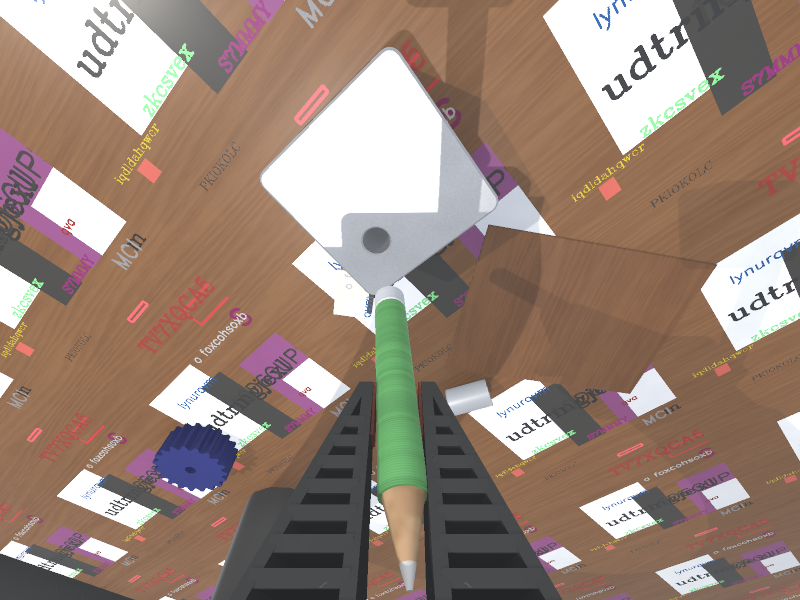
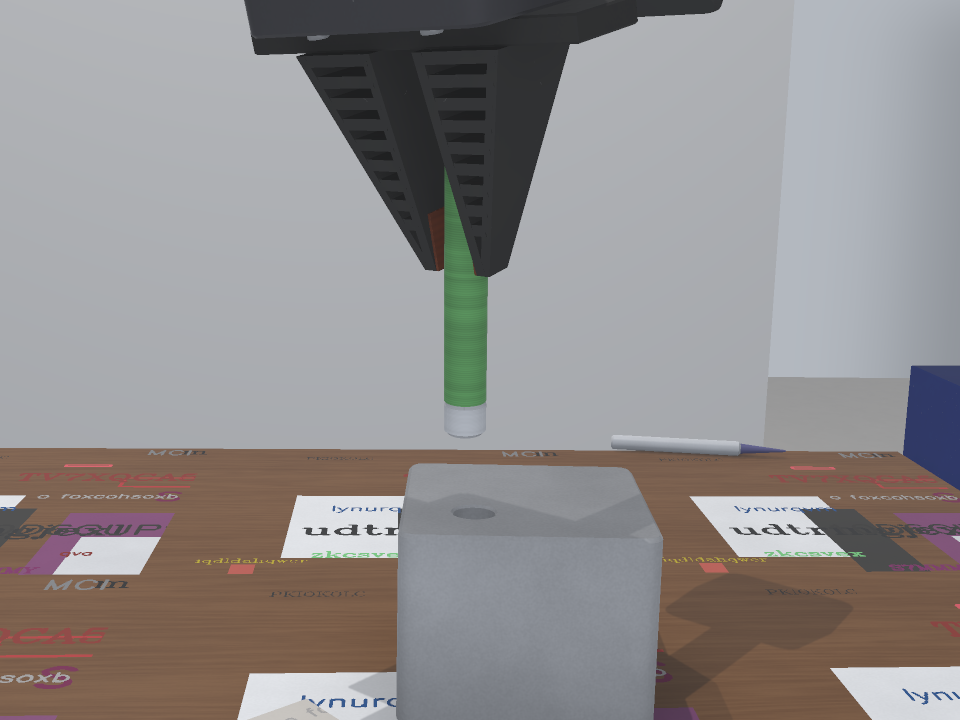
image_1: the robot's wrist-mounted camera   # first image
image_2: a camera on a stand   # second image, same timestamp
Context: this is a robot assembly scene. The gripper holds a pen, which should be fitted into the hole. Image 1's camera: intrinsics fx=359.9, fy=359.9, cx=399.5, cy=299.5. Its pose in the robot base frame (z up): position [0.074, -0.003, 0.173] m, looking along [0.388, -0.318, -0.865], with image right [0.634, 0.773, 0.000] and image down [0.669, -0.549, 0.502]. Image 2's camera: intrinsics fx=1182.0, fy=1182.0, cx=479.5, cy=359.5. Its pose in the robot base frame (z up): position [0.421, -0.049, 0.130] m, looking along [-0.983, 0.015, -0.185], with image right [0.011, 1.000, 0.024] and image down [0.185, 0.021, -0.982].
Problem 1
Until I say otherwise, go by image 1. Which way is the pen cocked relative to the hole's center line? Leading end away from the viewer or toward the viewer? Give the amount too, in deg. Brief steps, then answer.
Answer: If it were straight, the pen would be seen about 30° from end-on
It's seen about 35° from end-on
Its tail end leans 35 - 30 = 5° away from the viewer, so its leading end points toward the viewer
Final answer: Toward, 5 degrees
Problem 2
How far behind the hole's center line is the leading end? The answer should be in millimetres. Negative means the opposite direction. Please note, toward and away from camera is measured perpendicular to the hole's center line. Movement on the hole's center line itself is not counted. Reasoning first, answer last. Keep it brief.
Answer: Image 1: leading end at (389, 296), hole at (376, 241)
Image 2: leading end at (464, 432), hole at (474, 511)
Let g be the gap along the axis, d the offset away from image 1's camera, and s the offset to the right in image 1
s ≈ 7.3 mm
In image 1 it looks 19.4 mm out along the axis: 0.36 g + 0.93 d - 0.06 s = 19.4
In image 2 it looks 20.4 mm out along the axis: 0.95 g - 0.22 d - 0.22 s = 20.4
Solving: g = 25.8 mm, d = 11.3 mm
Final answer: 11.3
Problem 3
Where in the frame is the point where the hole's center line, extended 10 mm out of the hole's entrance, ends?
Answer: (375, 250)
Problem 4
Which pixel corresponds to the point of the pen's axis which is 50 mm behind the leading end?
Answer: (396, 406)
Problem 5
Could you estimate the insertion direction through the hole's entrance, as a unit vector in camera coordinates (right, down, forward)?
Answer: [0.00, -0.50, 0.87]
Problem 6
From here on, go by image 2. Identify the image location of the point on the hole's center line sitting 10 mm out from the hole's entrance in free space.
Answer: (475, 476)
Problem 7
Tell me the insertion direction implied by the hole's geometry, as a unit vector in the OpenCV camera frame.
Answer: [-0.02, 0.98, 0.19]
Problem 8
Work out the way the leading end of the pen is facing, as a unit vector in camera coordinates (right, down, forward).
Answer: [-0.01, 0.95, 0.30]
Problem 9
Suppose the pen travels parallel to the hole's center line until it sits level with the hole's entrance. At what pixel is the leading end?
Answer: (462, 527)
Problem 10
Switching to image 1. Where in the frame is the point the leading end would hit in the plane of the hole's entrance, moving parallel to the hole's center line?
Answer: (390, 267)
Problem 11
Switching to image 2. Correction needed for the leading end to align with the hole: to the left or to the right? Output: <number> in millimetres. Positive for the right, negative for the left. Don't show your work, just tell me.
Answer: 3.0
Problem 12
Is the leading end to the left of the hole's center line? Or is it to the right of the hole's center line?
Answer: Left
